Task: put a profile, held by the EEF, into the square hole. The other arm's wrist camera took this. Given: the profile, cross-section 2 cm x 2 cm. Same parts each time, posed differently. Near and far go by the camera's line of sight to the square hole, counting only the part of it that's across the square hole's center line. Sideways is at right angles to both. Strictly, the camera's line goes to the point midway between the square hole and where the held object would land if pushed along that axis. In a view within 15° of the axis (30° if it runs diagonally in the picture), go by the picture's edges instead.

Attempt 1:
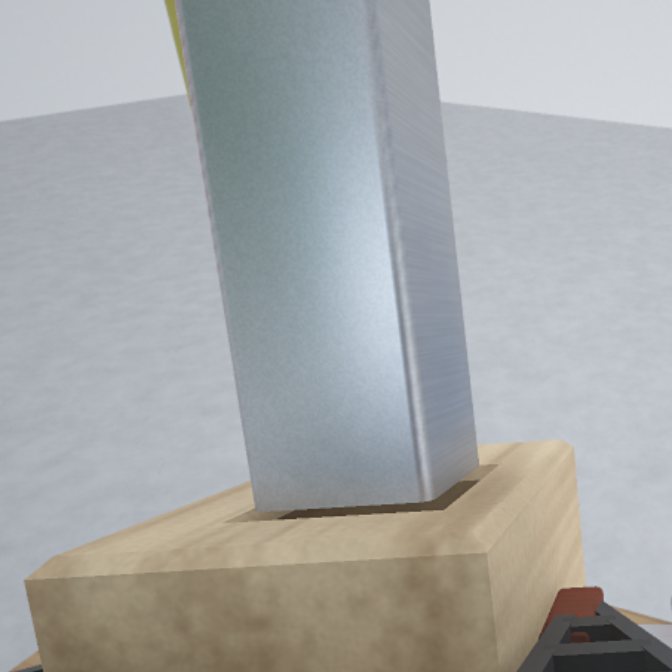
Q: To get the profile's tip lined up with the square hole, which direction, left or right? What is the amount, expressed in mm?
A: 0.0 mm
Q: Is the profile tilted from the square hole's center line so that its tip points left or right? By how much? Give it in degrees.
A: 0°
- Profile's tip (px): (378, 485)

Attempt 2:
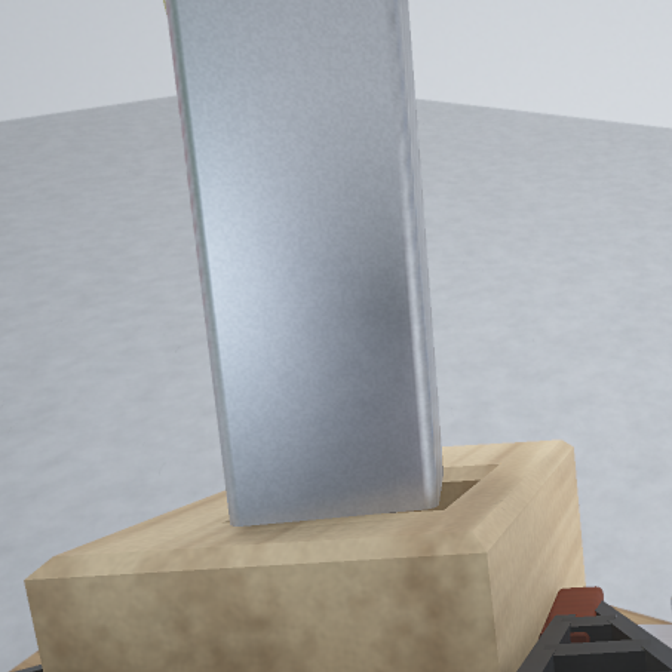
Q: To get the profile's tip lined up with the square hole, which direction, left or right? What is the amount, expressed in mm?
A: 3.1 mm right
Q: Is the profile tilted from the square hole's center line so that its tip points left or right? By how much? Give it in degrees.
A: 2° left
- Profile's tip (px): (350, 495)

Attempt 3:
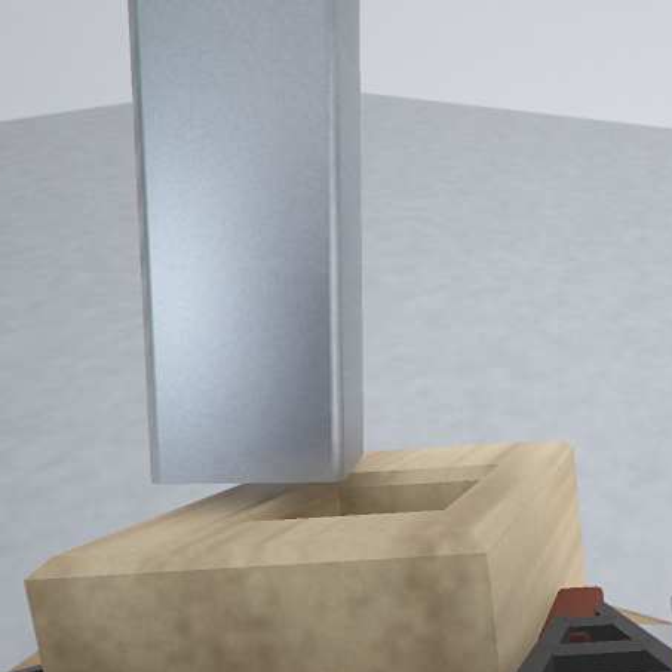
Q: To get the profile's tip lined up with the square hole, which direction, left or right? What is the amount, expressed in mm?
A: 11.7 mm right
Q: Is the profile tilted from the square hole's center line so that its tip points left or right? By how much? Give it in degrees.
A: 6° left
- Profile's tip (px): (270, 466)

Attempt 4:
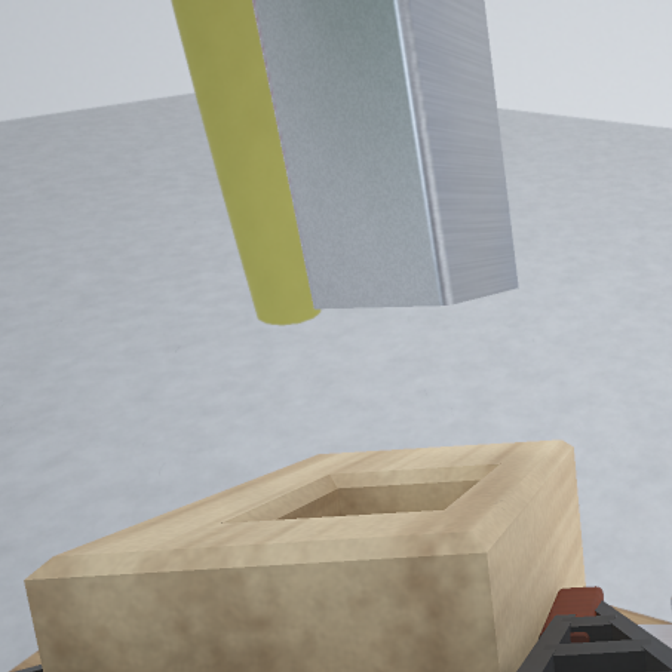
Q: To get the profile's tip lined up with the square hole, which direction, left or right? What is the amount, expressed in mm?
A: 8.1 mm left
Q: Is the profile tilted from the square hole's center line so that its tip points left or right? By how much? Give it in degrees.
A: 3° right
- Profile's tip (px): (423, 297)

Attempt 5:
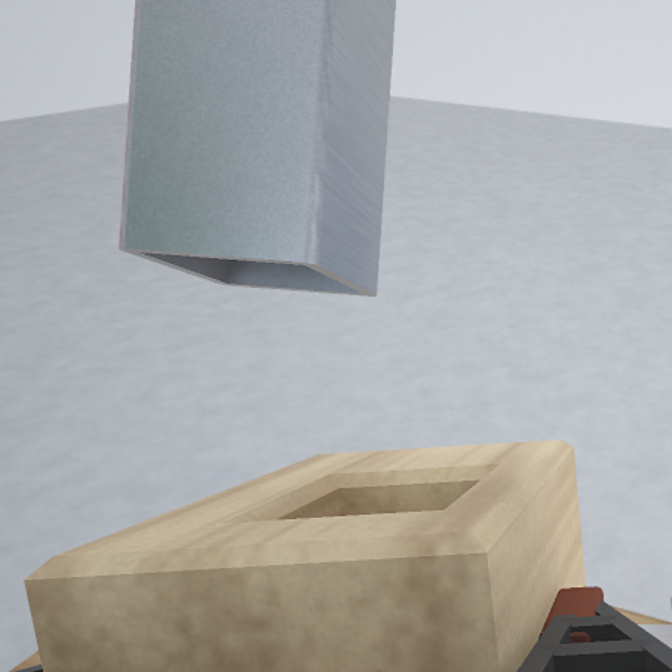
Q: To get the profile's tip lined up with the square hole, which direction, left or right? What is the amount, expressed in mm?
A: 9.2 mm right
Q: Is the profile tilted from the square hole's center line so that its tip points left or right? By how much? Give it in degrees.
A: 10° left
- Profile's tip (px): (262, 275)

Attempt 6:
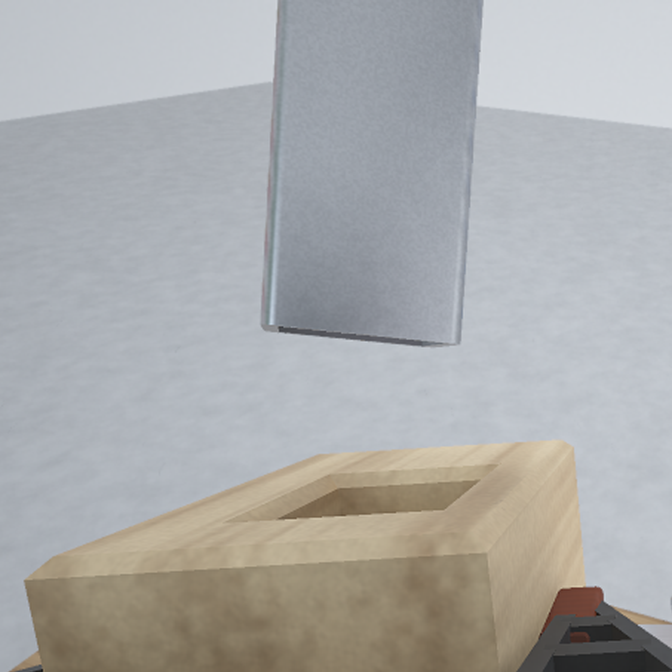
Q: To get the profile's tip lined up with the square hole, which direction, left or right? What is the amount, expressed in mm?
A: 0.0 mm
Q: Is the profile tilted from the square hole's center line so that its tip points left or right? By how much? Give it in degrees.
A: 10° left
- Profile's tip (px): (359, 337)

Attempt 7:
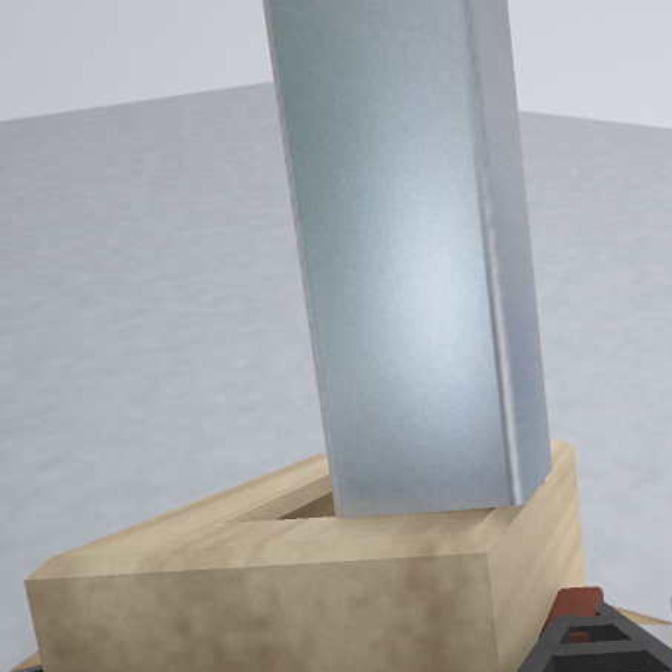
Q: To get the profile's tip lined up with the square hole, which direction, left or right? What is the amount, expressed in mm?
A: 8.5 mm left
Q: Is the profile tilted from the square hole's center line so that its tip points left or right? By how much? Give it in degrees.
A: 0°
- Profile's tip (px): (455, 490)

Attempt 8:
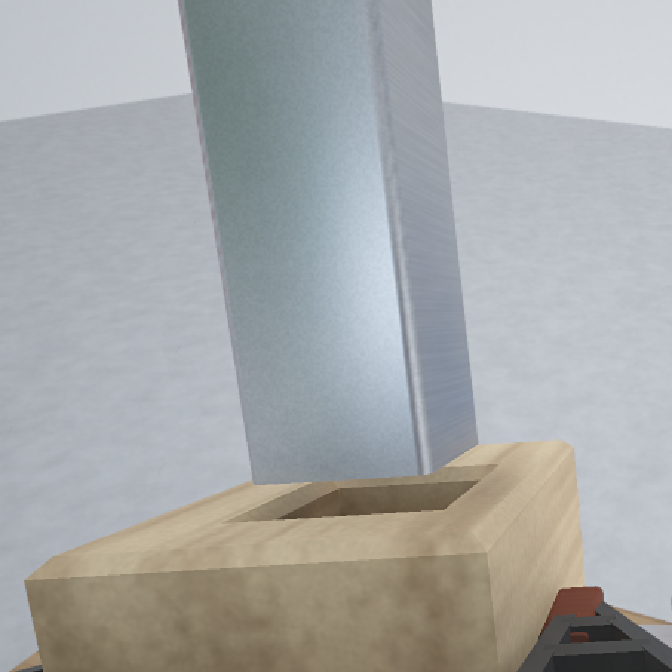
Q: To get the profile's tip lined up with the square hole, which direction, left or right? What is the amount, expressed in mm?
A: 0.2 mm left
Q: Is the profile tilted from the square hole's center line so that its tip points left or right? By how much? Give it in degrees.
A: 0°
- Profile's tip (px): (377, 461)
